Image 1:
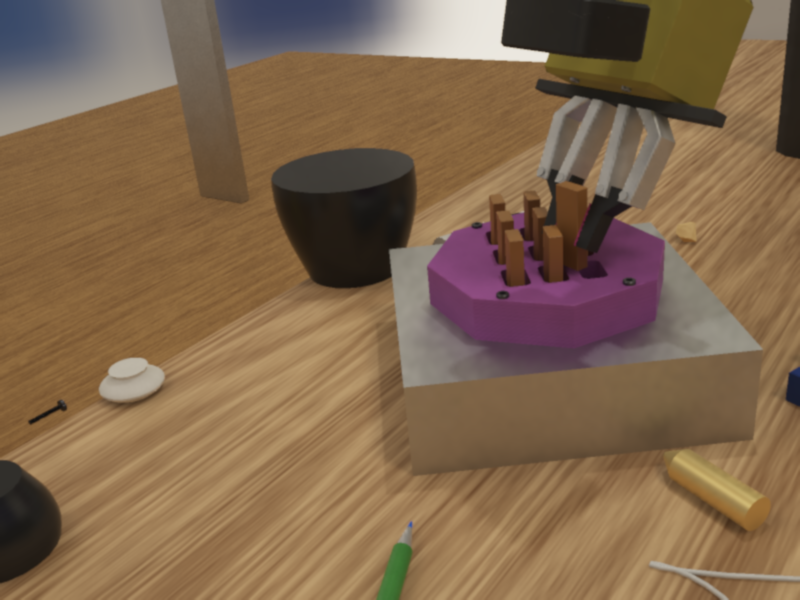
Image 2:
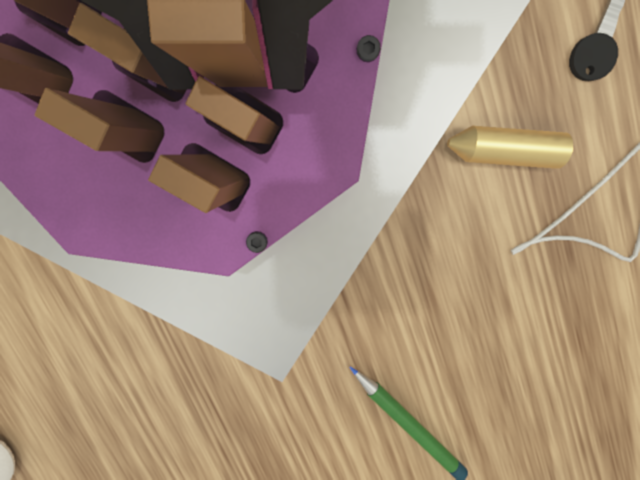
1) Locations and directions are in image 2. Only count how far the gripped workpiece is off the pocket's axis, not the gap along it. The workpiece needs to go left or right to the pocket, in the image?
Right
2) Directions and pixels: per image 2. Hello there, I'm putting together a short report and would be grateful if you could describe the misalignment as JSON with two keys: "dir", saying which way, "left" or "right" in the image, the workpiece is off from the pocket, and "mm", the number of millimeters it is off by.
{"dir": "left", "mm": 8}
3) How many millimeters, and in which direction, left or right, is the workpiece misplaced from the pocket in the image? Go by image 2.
8 mm, left
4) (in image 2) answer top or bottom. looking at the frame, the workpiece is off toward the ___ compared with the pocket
bottom
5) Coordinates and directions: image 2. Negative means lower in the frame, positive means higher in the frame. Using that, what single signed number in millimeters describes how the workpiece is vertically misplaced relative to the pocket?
-5 mm
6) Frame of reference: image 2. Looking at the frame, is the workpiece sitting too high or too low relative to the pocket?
Too low
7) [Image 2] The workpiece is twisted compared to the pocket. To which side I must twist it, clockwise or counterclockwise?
Clockwise
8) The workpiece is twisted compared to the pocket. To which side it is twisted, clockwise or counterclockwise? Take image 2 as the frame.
Counterclockwise
